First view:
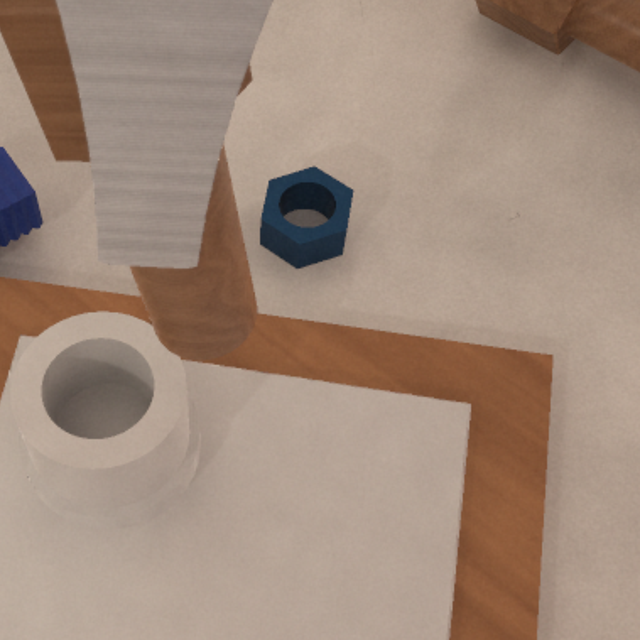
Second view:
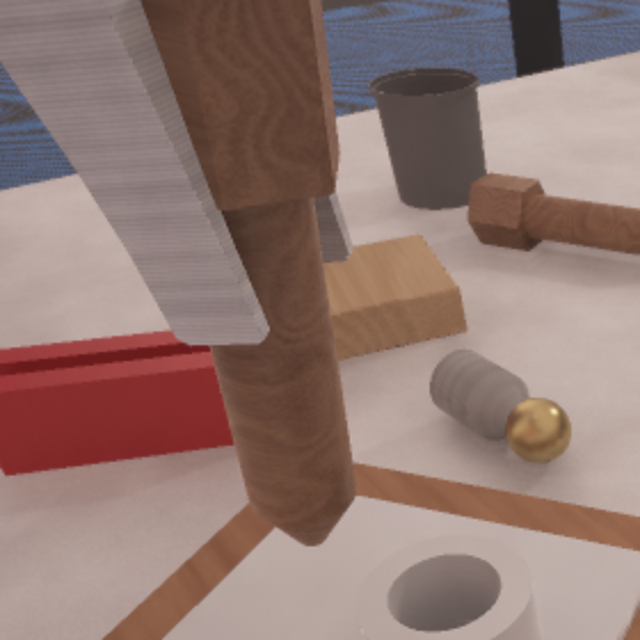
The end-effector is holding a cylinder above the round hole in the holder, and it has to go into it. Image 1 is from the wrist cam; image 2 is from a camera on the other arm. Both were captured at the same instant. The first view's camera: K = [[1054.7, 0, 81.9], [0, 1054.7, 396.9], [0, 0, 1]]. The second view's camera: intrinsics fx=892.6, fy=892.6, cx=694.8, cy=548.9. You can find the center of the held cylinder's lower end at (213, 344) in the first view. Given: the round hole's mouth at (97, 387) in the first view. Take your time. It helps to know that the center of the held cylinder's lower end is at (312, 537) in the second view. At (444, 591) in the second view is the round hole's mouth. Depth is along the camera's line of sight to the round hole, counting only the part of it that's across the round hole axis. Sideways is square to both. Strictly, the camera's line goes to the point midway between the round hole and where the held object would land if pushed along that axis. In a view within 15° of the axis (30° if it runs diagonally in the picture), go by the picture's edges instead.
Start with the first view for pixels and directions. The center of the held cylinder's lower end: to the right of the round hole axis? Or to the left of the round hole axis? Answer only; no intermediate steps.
Right

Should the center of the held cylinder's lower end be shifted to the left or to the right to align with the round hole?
Left

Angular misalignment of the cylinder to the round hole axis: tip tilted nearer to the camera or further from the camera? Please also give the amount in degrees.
Nearer, 1°
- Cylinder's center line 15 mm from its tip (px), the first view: (200, 299)
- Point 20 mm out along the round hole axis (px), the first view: (84, 333)
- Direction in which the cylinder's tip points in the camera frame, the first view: [0.25, 0.44, 0.86]
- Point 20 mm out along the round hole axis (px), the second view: (423, 509)
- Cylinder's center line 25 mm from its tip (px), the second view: (289, 423)
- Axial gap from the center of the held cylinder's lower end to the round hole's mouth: 13 mm
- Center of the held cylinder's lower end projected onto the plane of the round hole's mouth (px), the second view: (331, 588)
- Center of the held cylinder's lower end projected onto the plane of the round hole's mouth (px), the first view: (214, 378)
